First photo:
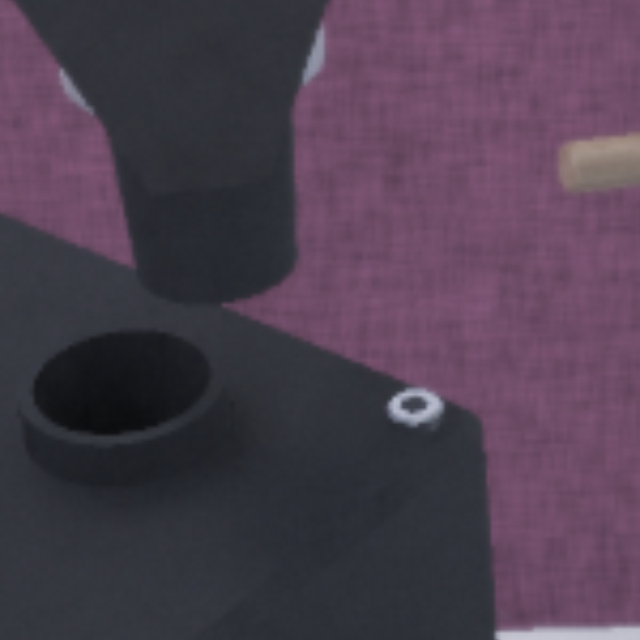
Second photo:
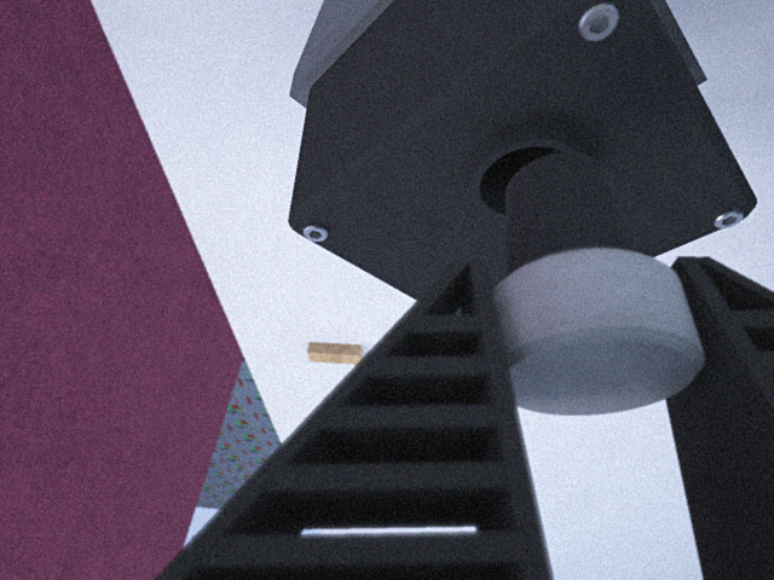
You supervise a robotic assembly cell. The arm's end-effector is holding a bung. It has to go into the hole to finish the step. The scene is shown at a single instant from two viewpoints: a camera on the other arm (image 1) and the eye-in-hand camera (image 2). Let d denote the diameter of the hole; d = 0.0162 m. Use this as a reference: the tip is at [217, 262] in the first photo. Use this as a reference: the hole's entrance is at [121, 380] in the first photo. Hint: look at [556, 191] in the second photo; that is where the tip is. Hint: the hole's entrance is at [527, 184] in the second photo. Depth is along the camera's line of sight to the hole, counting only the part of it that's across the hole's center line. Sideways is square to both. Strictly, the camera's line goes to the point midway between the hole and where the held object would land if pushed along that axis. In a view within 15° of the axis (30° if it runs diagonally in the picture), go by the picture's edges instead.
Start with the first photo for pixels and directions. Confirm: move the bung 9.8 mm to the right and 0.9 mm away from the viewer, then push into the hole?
Not yet. That move goes the wrong way. Move the bung 9.8 mm to the left and 0.9 mm away from the viewer. Then push it straight in.
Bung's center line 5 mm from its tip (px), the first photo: [210, 212]
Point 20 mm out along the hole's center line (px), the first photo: [92, 189]
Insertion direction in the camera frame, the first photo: [0.12, 0.89, 0.45]
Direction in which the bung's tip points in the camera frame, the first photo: [0.12, 0.90, 0.42]
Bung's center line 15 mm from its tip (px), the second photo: [572, 277]
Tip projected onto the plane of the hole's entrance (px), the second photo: [543, 137]
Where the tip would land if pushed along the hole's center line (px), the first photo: [230, 371]
